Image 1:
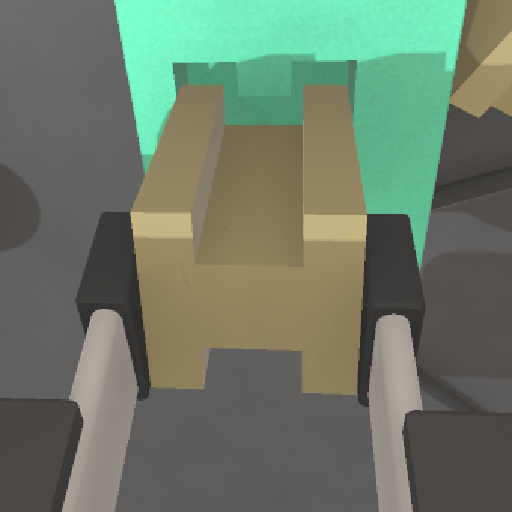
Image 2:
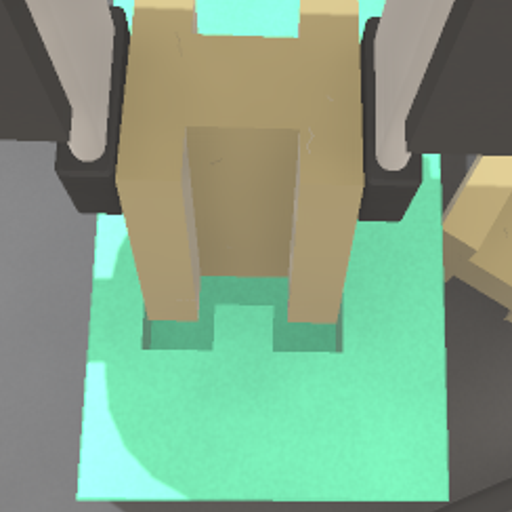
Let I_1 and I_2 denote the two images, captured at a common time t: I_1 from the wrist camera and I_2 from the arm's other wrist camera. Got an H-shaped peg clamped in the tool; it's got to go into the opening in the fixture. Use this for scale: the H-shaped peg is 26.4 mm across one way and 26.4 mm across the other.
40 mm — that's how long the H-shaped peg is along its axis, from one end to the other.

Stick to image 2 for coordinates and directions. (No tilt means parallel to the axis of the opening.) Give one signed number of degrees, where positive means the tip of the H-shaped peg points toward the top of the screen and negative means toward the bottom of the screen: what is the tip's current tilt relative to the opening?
-12.9
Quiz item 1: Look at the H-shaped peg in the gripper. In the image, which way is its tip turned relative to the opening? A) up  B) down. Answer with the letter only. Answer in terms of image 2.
B
